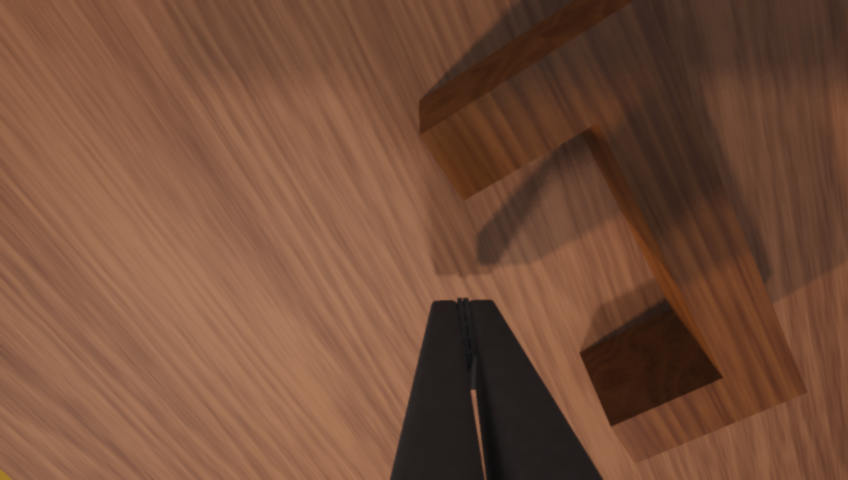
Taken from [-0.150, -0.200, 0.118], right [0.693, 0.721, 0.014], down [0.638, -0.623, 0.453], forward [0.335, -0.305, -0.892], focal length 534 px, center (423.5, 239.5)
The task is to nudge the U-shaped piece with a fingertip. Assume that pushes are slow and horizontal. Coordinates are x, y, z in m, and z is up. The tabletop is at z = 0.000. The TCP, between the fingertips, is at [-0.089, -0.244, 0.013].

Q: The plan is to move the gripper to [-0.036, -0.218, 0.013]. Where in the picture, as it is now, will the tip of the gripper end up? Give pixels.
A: [673, 376]

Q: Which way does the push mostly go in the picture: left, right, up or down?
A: right

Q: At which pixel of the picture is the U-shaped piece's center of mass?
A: [642, 235]

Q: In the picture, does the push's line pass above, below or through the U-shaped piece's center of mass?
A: Below it

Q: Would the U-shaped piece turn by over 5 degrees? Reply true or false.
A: true

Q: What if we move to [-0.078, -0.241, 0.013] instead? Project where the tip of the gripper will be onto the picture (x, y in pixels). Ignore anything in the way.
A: [499, 335]

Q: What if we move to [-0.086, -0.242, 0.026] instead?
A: [483, 353]

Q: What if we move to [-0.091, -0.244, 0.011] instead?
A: [456, 305]

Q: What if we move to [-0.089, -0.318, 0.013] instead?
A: [265, 467]

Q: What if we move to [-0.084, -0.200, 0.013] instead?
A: [624, 211]
